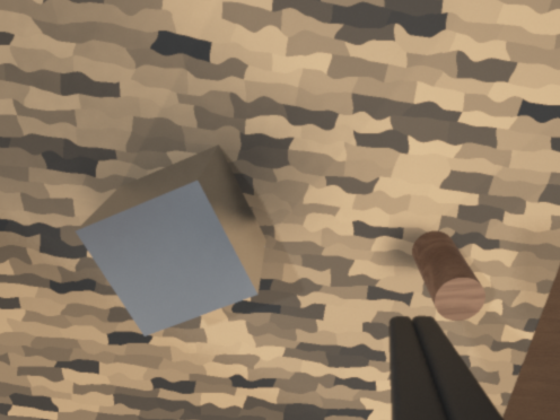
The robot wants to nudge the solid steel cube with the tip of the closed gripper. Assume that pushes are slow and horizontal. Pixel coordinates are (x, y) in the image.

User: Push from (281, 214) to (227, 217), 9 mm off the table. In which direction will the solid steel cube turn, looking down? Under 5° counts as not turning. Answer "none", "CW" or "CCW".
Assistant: none
